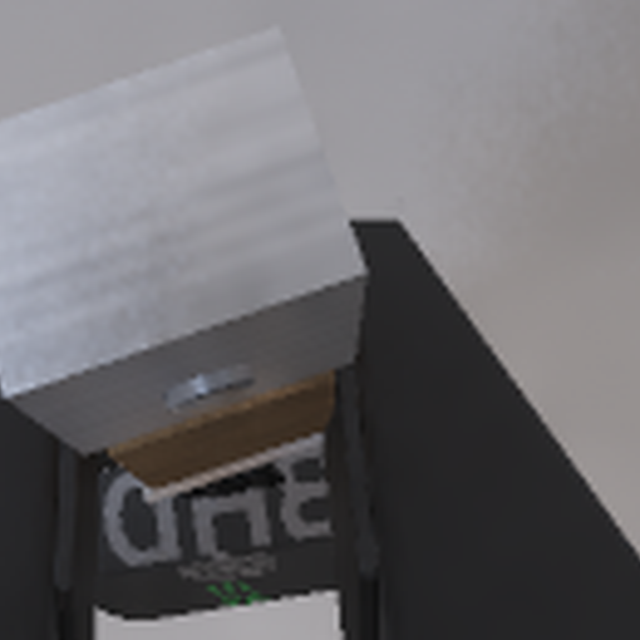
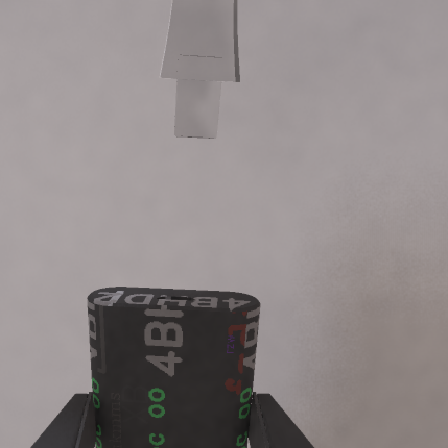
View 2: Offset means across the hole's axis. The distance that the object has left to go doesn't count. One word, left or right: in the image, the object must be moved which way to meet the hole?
left

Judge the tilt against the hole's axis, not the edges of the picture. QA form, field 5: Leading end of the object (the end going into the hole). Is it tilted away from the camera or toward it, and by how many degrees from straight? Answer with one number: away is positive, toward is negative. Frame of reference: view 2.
5°

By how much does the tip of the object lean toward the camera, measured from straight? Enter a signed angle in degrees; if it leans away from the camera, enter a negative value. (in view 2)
-5°

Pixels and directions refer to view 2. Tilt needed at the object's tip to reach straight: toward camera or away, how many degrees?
Toward, 5°

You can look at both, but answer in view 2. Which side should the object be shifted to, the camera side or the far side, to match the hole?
The far side, 2 mm.

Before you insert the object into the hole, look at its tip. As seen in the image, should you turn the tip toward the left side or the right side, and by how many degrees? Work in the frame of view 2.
The right side, 2 degrees

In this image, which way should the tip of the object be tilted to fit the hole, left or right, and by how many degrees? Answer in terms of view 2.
Right, 2 degrees
